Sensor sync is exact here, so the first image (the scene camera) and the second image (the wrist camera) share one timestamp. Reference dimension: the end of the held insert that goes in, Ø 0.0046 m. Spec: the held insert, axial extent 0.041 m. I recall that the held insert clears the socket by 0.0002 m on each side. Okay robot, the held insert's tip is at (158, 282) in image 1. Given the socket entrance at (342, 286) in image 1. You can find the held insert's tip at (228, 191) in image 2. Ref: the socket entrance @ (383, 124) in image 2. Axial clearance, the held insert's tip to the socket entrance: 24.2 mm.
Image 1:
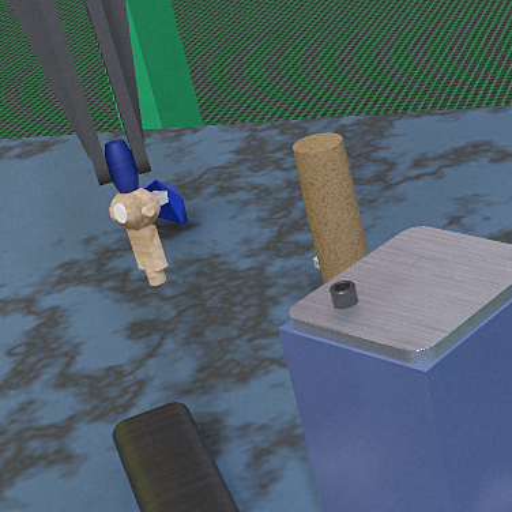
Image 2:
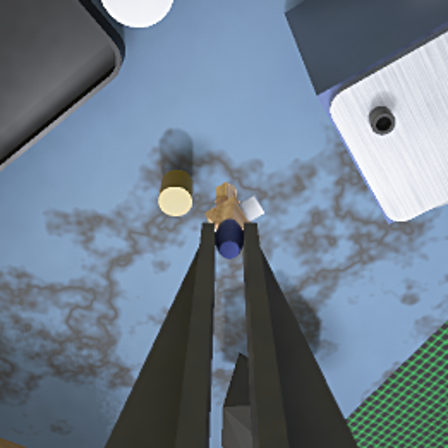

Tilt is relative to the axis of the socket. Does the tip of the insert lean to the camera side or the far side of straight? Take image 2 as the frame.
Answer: It leans to the far side, by 8°.
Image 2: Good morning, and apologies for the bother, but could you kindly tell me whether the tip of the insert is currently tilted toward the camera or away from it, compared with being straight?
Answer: Away
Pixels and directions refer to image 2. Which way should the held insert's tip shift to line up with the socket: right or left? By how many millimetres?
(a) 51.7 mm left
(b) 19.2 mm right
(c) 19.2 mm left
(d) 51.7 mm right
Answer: d
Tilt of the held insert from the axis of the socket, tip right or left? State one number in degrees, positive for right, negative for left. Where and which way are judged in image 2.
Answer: -2
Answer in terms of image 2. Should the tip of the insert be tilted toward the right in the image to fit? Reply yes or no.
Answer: yes
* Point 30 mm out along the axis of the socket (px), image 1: (322, 197)
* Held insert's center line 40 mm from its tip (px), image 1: (115, 145)
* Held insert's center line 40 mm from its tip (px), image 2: (229, 248)
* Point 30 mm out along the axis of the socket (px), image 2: (407, 164)
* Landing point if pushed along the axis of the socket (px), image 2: (227, 156)
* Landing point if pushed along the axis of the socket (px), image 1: (180, 356)
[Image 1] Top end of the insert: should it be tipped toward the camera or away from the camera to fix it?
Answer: toward
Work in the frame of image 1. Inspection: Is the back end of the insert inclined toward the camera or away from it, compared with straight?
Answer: The back end is inclined 8° away from the camera.
